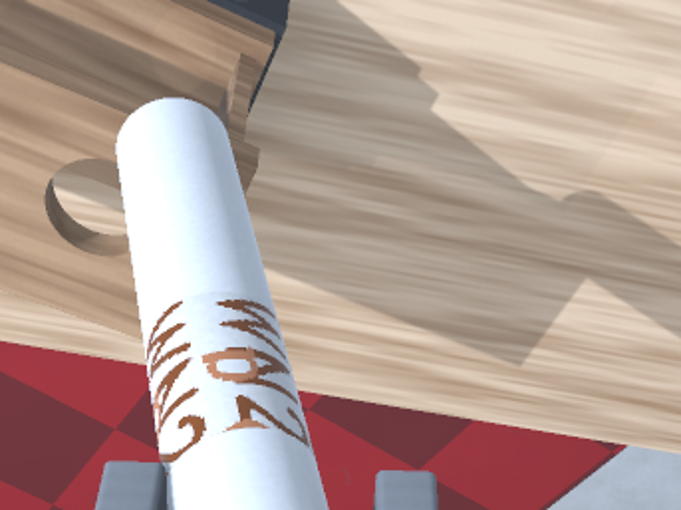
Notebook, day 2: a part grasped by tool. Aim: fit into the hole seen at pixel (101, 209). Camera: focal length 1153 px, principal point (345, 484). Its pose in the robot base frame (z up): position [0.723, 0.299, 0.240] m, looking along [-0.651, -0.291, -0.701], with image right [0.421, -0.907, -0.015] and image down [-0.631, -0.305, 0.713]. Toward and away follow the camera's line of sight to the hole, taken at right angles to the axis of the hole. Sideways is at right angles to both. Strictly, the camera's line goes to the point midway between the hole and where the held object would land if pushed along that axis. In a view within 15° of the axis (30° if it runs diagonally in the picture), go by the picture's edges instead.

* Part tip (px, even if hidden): (172, 146)
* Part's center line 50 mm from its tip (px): (216, 358)
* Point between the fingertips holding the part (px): (271, 490)
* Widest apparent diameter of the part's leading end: 101 px
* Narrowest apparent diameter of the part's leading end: 90 px
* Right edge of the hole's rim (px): (156, 226)
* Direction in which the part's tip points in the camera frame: [-0.21, -0.72, 0.66]
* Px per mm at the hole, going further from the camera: 5.2
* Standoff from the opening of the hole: 1.9 mm
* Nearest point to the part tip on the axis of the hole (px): (99, 215)
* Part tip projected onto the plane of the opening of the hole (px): (174, 140)
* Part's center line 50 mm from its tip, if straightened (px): (123, 353)
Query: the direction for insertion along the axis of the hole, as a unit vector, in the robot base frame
[0.00, 0.00, -1.00]
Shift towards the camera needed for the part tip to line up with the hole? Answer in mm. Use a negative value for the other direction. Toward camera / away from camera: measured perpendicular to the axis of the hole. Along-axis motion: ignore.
-16.1
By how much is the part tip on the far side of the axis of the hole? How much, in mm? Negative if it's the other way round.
-16.1
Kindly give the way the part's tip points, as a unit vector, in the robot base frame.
[-0.06, 0.22, -0.97]
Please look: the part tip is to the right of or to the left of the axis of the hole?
Right
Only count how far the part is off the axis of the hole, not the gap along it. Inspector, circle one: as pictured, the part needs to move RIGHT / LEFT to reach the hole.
Left
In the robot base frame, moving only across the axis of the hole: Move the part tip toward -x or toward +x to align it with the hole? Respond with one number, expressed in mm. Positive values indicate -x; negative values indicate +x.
16.7
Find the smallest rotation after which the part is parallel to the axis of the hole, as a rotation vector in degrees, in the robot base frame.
[-13, -4, 0]
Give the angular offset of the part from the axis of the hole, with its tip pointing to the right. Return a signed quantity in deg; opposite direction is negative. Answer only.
-13
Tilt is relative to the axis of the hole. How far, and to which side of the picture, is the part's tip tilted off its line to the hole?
13° to the left
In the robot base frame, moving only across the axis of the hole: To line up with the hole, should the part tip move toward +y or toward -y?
+y
